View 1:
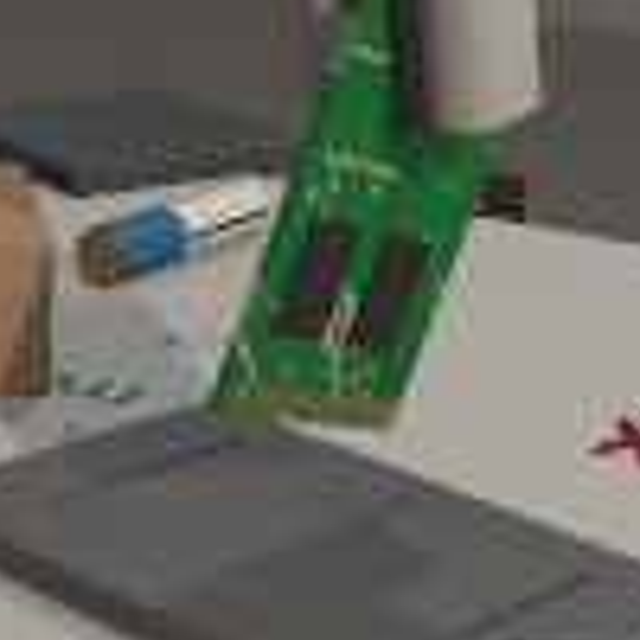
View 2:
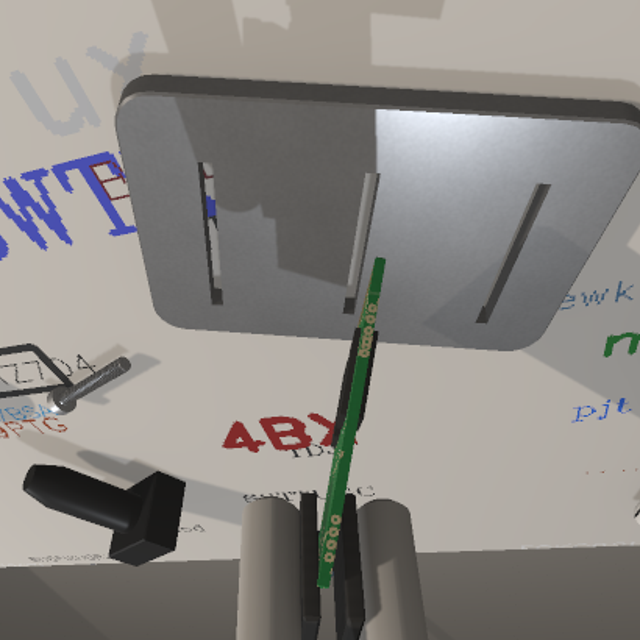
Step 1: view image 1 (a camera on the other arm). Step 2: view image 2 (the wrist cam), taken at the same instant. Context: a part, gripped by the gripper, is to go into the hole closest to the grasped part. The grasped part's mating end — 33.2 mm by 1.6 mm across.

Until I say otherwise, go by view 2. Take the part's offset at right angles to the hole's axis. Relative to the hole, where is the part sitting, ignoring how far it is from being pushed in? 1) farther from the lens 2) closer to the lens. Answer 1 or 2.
2
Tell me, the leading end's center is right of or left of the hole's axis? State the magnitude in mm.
2 mm right
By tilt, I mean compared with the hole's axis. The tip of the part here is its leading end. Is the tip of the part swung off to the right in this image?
Yes.
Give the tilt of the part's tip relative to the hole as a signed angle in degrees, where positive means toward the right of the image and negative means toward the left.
+8.4°
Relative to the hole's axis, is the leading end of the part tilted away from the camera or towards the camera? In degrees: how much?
16.8° towards
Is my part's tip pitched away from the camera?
No.
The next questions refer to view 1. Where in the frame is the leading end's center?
(302, 420)
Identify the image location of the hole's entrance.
(315, 538)
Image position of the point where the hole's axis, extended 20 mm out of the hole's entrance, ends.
(327, 380)
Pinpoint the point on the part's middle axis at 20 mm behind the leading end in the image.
(362, 259)
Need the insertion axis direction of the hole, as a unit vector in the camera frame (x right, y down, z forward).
[-0.07, 0.93, 0.36]
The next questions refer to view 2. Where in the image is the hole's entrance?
(359, 252)
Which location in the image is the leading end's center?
(367, 305)
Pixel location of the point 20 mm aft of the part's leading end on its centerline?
(348, 414)
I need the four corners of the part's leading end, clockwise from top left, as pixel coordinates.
(375, 256), (386, 257), (361, 341), (353, 340)
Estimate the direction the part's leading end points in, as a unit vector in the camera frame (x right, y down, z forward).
[0.19, -0.97, 0.17]
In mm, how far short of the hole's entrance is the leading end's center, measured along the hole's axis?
15 mm
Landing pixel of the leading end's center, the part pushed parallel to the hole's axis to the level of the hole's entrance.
(368, 243)
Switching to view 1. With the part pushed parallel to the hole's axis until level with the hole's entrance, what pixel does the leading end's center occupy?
(293, 539)
